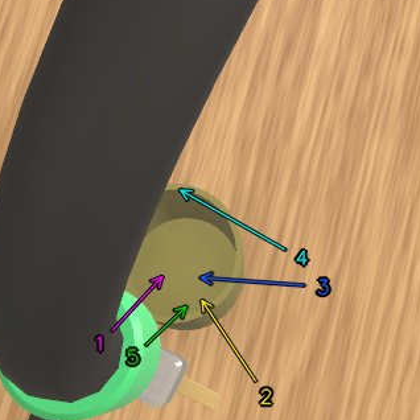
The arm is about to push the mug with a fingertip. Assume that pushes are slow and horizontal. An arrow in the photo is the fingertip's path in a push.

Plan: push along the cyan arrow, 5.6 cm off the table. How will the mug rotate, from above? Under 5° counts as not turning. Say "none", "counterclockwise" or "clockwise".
counterclockwise
